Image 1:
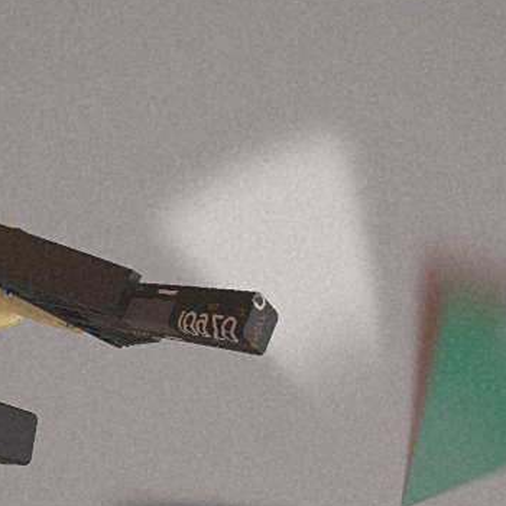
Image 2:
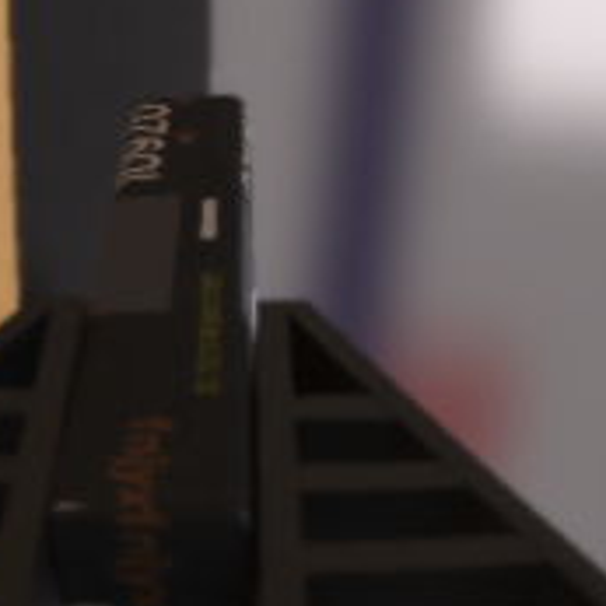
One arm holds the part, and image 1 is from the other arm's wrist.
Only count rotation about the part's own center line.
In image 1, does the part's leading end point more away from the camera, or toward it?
Toward
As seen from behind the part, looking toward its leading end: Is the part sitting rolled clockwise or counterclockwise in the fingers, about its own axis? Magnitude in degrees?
5° counterclockwise
